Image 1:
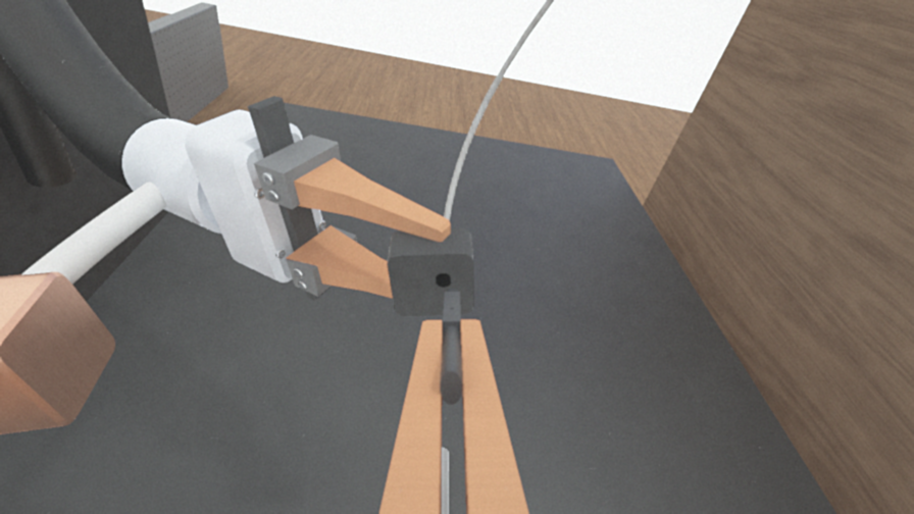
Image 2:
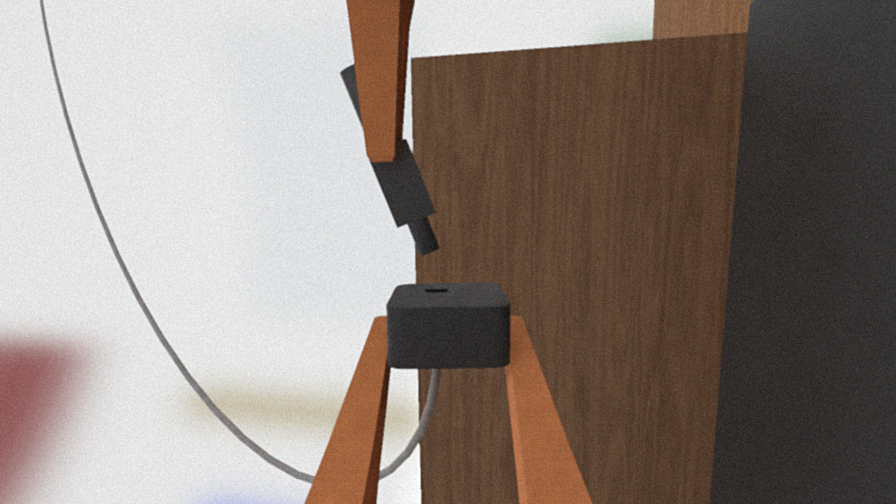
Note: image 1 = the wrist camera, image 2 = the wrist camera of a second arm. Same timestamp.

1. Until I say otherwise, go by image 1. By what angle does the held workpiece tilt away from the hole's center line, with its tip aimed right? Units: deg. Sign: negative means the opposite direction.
1

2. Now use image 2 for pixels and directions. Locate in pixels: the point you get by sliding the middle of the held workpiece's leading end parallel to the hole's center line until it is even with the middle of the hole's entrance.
[430, 288]

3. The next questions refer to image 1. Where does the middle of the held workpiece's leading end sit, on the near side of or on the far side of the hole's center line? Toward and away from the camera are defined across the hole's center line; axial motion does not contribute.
near side

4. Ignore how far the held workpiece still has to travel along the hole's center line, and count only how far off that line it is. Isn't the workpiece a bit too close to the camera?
Yes

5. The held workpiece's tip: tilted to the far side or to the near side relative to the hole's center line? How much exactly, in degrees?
far side, 21 deg

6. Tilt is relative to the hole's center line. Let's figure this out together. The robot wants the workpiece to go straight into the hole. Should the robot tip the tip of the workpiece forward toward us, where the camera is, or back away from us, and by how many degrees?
Forward toward us, 21 degrees.

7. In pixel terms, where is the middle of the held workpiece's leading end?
[452, 296]

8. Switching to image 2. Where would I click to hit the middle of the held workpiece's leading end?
[430, 252]

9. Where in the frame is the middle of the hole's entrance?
[437, 290]

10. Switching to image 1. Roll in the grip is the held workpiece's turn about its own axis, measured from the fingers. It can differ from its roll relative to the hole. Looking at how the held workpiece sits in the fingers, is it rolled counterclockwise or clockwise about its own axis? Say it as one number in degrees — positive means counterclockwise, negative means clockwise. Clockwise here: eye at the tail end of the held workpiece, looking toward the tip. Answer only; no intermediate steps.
0

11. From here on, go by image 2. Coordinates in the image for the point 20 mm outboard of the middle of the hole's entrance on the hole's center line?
[436, 222]

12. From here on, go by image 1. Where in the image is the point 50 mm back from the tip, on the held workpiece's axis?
[451, 372]

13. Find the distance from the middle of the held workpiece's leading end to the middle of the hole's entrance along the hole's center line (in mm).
11.0 mm

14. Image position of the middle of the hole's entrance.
[443, 280]

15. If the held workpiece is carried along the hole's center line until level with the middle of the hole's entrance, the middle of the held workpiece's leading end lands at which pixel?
[452, 276]

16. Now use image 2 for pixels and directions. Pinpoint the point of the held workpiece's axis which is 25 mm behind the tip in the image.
[397, 173]
